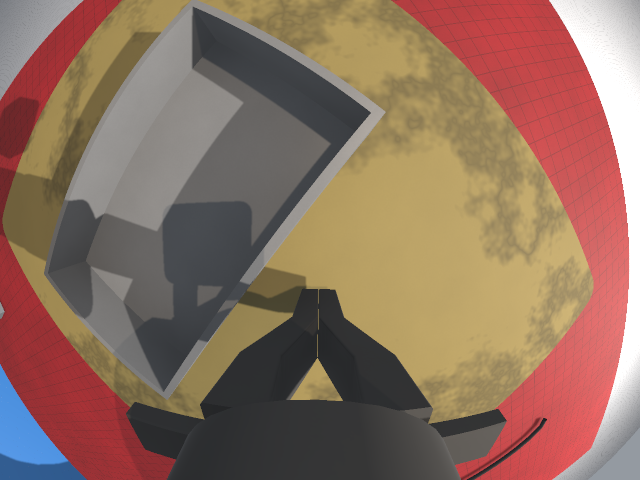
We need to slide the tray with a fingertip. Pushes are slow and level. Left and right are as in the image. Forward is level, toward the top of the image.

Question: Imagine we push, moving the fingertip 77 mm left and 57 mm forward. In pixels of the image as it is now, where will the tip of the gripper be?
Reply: [171, 198]

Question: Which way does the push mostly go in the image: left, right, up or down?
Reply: left

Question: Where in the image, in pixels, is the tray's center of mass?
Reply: [178, 204]

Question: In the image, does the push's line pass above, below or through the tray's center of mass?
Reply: Through it

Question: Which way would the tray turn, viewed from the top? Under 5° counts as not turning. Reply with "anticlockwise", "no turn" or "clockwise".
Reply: no turn
